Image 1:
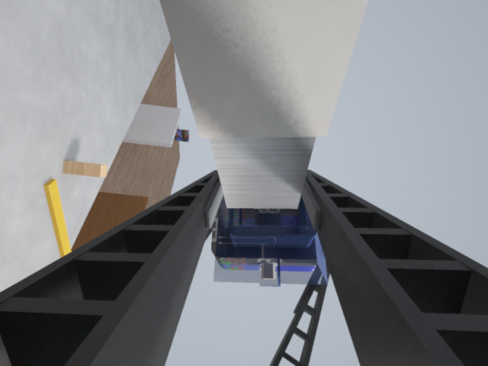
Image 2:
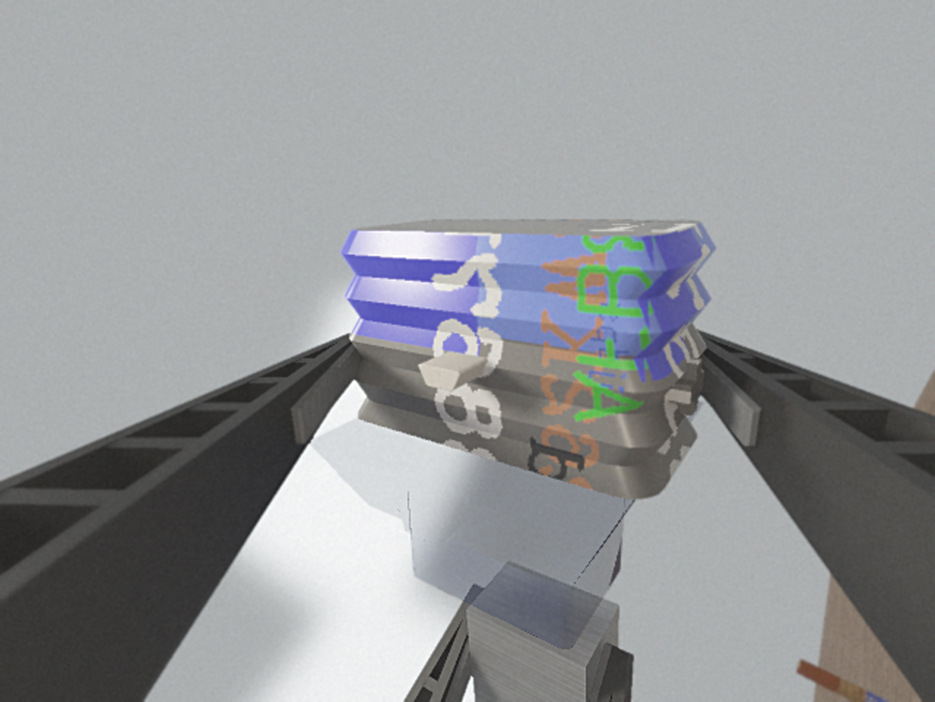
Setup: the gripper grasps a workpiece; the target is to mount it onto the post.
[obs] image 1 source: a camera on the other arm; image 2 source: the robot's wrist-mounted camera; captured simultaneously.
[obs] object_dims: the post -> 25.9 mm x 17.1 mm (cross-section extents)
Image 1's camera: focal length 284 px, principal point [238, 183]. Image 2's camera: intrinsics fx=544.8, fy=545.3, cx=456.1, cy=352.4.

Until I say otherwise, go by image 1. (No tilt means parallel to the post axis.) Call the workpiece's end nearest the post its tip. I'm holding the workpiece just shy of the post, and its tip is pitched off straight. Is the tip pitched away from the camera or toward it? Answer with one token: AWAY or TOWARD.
TOWARD

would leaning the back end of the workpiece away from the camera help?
no

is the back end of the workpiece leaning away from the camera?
yes

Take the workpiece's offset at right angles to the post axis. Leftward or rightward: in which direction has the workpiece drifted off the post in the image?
Rightward

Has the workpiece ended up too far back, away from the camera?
No

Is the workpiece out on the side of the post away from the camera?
No
